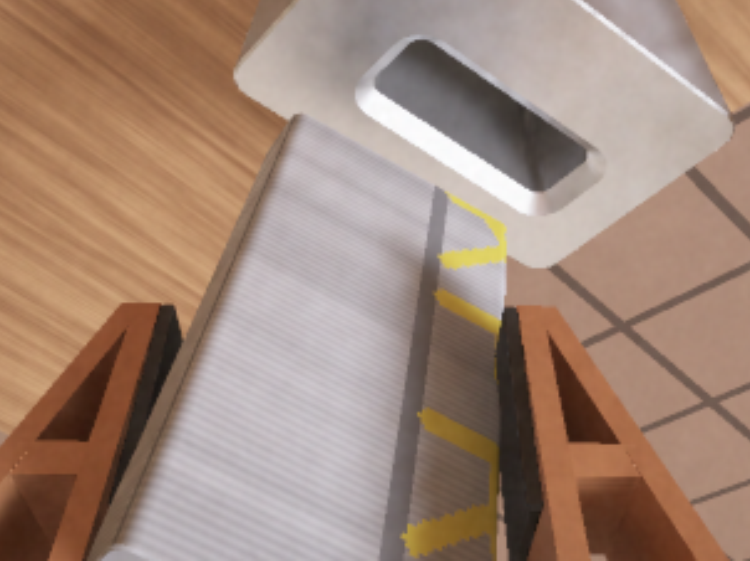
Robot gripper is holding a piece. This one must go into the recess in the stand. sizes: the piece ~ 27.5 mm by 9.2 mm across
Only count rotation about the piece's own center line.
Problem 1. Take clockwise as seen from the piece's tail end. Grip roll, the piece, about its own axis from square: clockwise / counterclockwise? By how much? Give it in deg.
clockwise, 29°
